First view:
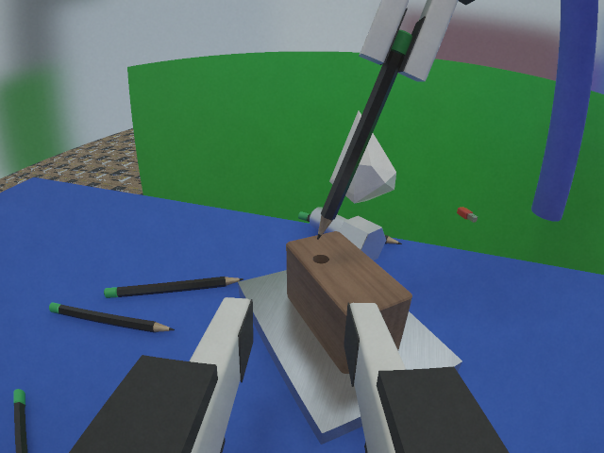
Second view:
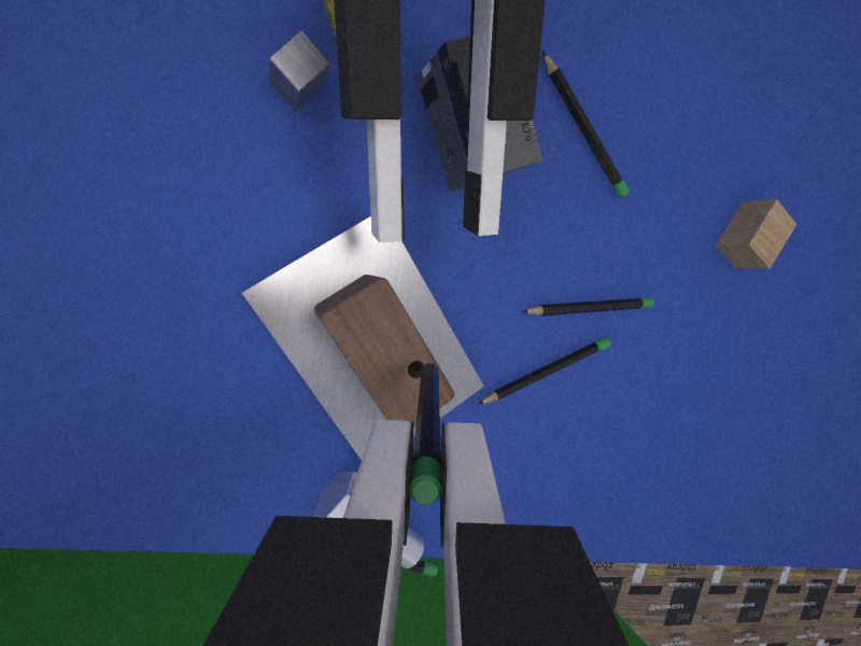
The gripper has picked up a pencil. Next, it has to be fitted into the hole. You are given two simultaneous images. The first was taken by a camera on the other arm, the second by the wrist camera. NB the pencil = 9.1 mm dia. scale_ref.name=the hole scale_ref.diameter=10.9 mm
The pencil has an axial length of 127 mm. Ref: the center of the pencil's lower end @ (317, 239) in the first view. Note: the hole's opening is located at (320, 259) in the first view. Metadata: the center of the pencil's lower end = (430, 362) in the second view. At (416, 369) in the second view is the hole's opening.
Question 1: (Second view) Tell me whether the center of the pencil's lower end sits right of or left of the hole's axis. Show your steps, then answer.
Leading end at (430, 362), hole at (416, 369)
Gap along the axis ≈ 19.6 mm
Pushed straight in, it lands at (419, 354)
Its miss has a component of 3.3 px right
Scale that way ≈ 1.6 px/mm
Offset = 3.3 / 1.6 = 2.1 mm
Final answer: Right
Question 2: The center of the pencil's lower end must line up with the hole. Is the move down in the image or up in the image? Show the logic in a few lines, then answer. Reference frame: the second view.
Leading end at (430, 362), hole at (416, 369)
Gap along the axis ≈ 19.6 mm
Pushed straight in, it lands at (419, 354)
Its miss has a component of 14.6 px up in the image
Scale that way ≈ 1.63 px/mm
Offset = 14.6 / 1.63 = 9.0 mm
Final answer: Down
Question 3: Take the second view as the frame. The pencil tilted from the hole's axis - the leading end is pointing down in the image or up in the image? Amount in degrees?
3° up
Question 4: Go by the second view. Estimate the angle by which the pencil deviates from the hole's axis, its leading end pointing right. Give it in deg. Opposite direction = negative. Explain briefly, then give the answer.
Leading end at (430, 362)
50 mm back along its center line: (429, 393)
If it were straight, that would be at (466, 387)
The difference has a component of 34.9 px left
At about 2.09 px/mm, that's 34.9 / 2.09 = 16.7 mm
Its tail end leans asin(16.7 / 50) = 20° that way, so its leading end points right
Final answer: 20
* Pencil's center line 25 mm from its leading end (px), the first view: (333, 202)
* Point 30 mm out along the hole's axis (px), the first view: (322, 217)
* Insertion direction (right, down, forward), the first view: [-0.01, 0.89, 0.46]
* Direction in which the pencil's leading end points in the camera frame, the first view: [-0.34, 0.84, 0.42]
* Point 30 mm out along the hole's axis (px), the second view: (432, 383)
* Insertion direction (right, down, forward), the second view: [-0.32, -0.14, 0.93]
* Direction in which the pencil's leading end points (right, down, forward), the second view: [0.01, -0.20, 0.98]
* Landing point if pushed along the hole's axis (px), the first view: (316, 266)
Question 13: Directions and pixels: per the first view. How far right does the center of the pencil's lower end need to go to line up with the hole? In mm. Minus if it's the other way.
2.4
